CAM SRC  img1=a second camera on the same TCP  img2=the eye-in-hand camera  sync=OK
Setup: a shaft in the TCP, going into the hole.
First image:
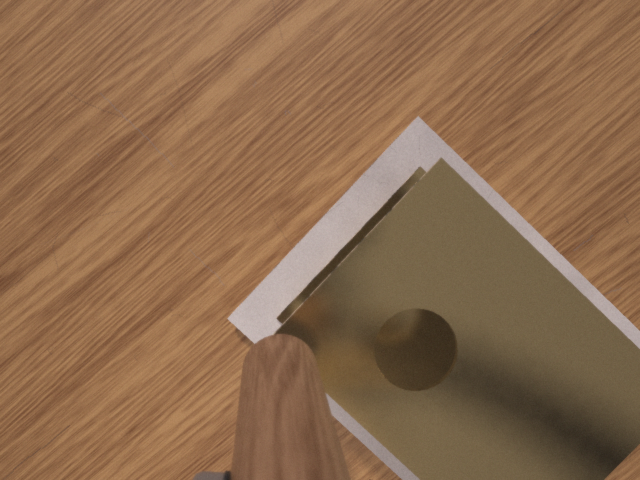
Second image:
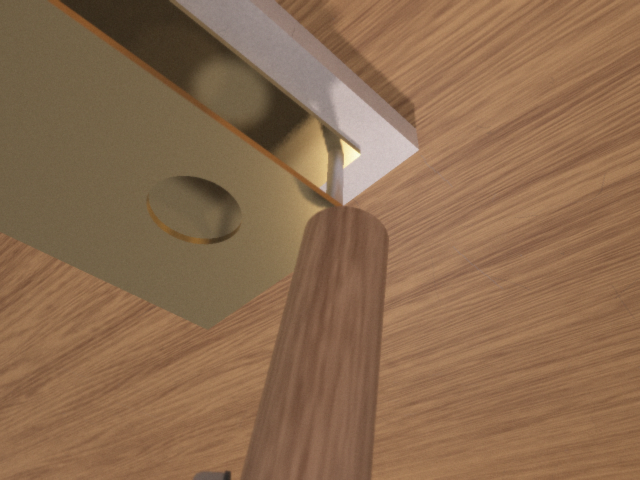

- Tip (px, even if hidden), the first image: x=279, y=367
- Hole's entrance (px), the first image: x=416, y=349
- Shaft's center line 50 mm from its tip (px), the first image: x=288, y=463
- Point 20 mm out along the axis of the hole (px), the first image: x=430, y=370
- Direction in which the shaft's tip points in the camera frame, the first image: [-0.11, -0.12, 0.99]
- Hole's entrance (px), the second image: x=194, y=212
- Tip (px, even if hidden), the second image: x=346, y=233
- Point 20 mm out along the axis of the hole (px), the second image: x=177, y=268
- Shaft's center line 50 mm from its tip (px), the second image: x=316, y=417
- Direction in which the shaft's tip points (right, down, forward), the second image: [0.15, -0.68, 0.72]
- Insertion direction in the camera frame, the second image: [0.05, -0.73, 0.68]
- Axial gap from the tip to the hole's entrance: 9.1 mm
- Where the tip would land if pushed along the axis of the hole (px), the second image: x=347, y=208
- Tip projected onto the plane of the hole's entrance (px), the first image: x=281, y=358
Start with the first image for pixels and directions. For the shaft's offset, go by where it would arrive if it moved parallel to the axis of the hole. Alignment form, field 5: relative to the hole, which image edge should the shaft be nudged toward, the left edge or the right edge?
Right edge
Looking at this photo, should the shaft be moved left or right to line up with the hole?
It should be moved right.
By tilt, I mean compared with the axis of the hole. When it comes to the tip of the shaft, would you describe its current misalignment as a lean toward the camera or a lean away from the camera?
Toward
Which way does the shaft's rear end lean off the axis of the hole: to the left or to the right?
Right
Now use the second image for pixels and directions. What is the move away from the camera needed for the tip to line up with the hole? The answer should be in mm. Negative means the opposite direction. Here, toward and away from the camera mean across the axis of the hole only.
+10.9
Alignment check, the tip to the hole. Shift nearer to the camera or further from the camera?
Further
